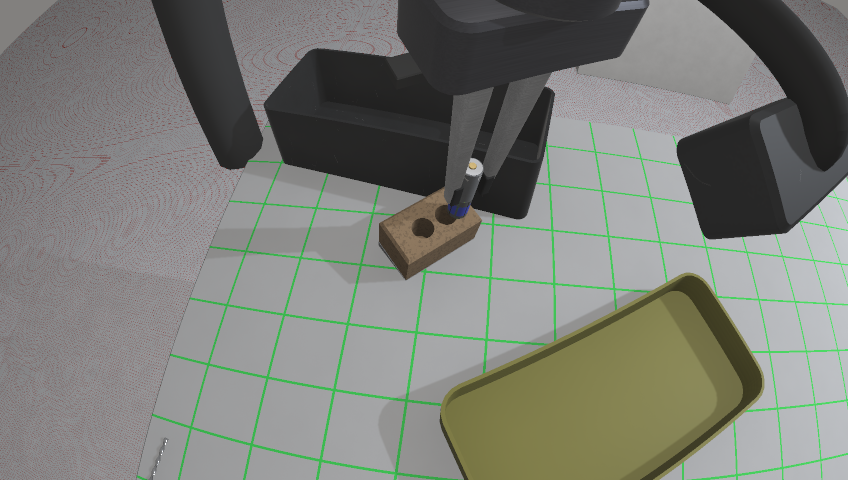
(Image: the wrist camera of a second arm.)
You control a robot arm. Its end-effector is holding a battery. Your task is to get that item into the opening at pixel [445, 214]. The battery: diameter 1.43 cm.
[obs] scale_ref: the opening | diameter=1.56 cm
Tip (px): (457, 210)
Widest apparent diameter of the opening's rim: 22 px
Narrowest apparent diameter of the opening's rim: 20 px
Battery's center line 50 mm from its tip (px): (472, 166)
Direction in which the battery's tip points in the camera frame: [-0.12, 0.46, 0.88]
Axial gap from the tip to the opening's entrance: 4.6 mm
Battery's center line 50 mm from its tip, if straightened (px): (470, 170)
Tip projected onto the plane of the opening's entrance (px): (456, 213)
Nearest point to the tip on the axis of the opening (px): (446, 211)
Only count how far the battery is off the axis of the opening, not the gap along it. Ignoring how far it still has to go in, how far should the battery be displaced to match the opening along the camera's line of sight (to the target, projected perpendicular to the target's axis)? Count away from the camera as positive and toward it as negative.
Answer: -3.6 mm
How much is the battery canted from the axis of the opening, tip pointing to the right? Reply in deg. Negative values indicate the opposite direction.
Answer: -1
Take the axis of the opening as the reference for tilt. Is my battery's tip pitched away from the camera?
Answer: No.
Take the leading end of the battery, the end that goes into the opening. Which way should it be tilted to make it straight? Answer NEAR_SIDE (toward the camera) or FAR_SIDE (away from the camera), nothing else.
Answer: FAR_SIDE
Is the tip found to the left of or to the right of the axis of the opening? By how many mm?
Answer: Right, 6.5 mm
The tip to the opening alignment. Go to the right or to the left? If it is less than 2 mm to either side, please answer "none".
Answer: Left
